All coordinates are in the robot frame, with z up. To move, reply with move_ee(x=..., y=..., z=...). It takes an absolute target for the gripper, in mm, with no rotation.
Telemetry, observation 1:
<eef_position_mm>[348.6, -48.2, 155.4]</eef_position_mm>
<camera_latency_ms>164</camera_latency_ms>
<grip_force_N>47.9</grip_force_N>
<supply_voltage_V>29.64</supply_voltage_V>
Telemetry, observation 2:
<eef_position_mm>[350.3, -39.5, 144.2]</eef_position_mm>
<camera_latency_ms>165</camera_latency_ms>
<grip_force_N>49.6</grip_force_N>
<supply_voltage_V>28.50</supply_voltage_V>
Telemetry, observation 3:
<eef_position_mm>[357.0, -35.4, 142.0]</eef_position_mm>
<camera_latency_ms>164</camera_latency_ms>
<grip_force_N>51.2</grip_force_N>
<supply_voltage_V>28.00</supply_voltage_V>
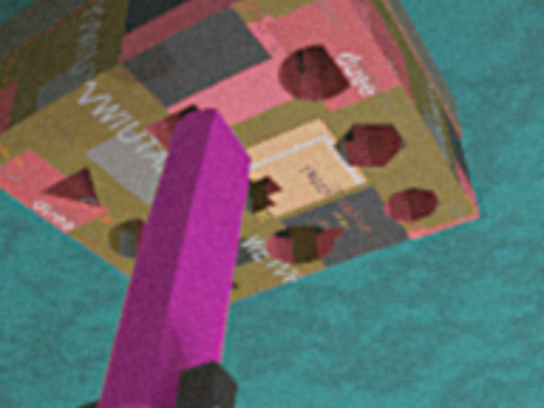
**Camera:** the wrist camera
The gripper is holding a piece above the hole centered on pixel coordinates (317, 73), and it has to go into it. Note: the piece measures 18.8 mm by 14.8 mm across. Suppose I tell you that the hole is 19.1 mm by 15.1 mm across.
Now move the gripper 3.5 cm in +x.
move_ee(x=392.0, y=-35.4, z=142.0)

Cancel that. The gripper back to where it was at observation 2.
move_ee(x=350.3, y=-39.5, z=144.2)

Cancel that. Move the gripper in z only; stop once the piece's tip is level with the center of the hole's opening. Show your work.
Now at [357.0, -35.4, 142.0]
Move by [0.0, 0.0, -20.8]
x: 357.0 + 0.0 = 357.0
y: -35.4 + 0.0 = -35.4
z: 142.0 - 20.8 = 121.2
Answer: move_ee(x=357.0, y=-35.4, z=121.2)
